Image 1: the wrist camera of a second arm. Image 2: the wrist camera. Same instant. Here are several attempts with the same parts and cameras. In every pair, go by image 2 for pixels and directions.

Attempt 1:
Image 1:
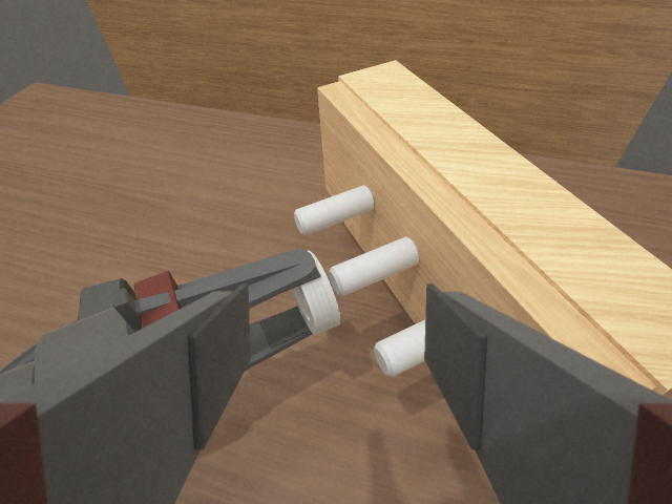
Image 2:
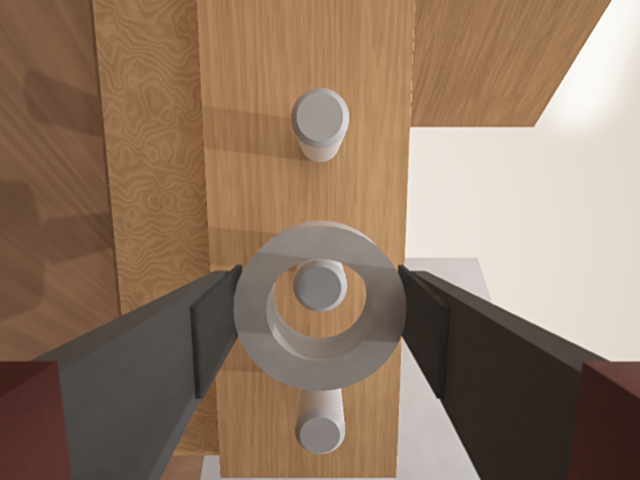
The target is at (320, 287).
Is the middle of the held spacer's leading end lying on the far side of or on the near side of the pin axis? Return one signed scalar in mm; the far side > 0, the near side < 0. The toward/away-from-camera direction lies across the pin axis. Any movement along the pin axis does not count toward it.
0
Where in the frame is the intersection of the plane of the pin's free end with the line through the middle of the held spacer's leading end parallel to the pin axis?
(320, 287)
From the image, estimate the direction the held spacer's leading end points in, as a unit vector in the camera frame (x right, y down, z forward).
[0.00, -0.15, 0.99]

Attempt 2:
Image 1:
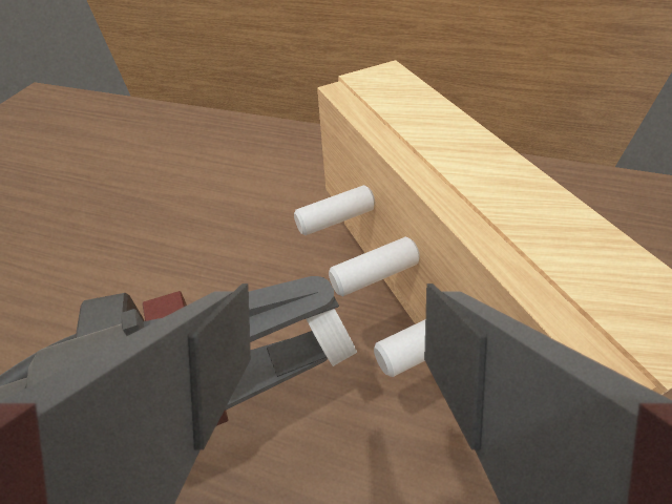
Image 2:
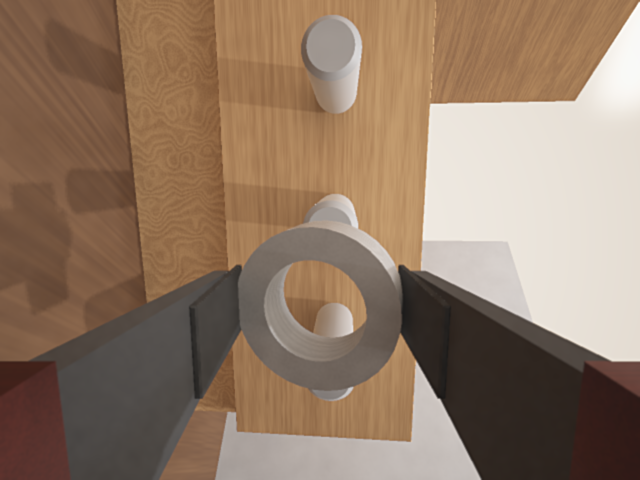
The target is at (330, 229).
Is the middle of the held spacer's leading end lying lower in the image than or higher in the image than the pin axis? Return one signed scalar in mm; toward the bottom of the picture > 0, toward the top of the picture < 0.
20
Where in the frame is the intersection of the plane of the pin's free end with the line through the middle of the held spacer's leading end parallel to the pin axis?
(327, 286)
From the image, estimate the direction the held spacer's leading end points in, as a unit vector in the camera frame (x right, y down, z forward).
[0.27, -0.17, 0.95]
